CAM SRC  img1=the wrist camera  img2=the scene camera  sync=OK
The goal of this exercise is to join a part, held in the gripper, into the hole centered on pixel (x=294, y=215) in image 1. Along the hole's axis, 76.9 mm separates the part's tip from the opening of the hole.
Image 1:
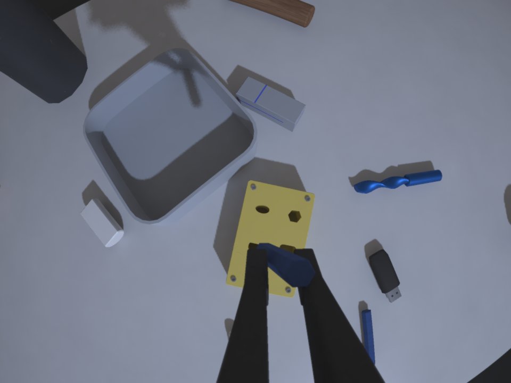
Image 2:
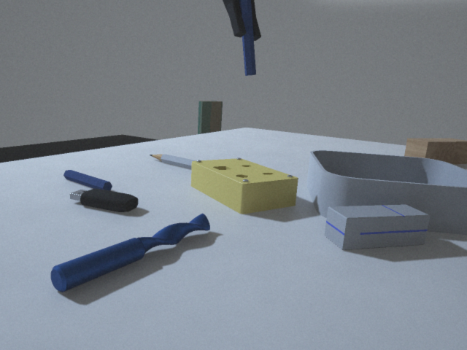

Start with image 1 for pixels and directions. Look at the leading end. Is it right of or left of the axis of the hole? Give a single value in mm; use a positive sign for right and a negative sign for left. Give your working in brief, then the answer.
Leading end at (263, 251), hole at (294, 215)
Gap along the axis ≈ 76.9 mm
Pushed straight in, it lands at (261, 244)
Its miss has a component of 33.6 px left
Scale that way ≈ 1.3 px/mm
Offset = 33.6 / 1.3 = 25.8 mm
Final answer: -25.8
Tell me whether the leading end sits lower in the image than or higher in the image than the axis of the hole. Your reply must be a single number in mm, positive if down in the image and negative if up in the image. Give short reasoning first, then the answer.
Leading end at (263, 251), hole at (294, 215)
Gap along the axis ≈ 76.9 mm
Pushed straight in, it lands at (261, 244)
Its miss has a component of 28.8 px down in the image
Scale that way ≈ 1.3 px/mm
Offset = 28.8 / 1.3 = 22.2 mm
Final answer: 22.2
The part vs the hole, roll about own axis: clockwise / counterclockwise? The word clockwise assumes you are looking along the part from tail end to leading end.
counterclockwise
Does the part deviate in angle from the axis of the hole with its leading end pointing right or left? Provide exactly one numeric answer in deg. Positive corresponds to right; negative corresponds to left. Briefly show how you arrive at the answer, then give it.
Leading end at (263, 251)
50 mm back along its center line: (293, 269)
If it were straight, that would be at (267, 260)
The difference has a component of 25.8 px right
At about 3.2 px/mm, that's 25.8 / 3.2 = 8.1 mm
Its tail end leans asin(8.1 / 50) = 9° that way, so its leading end points left
Final answer: -9
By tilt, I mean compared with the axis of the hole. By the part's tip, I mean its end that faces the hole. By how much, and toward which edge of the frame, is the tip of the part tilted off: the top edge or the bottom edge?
3° toward the top edge
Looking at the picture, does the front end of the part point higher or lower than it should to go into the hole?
higher
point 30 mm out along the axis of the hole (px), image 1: (300, 213)
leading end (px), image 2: (250, 75)
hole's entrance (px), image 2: (242, 176)
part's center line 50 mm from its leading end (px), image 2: (245, 8)
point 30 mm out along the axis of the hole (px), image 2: (245, 137)
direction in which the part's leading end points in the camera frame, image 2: [0.09, 0.95, 0.30]
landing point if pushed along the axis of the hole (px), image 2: (244, 167)
